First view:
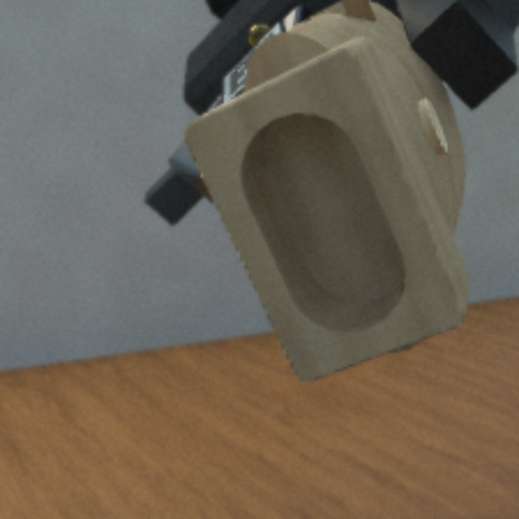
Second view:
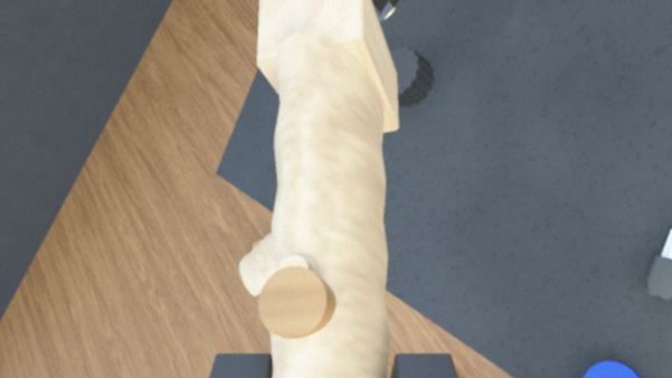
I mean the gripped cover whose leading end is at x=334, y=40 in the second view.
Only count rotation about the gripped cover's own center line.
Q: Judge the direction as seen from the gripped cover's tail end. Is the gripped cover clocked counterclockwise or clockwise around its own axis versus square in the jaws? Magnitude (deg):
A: counterclockwise, 18°

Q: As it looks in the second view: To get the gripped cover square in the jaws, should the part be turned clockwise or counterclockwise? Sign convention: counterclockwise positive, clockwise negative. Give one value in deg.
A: -18

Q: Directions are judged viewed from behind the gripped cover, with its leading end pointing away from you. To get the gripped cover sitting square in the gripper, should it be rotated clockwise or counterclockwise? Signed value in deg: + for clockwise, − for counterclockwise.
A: 18

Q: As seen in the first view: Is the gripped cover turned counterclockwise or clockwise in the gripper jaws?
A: clockwise

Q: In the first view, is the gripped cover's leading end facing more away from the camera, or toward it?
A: toward

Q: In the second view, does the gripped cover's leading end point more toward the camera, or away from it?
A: away
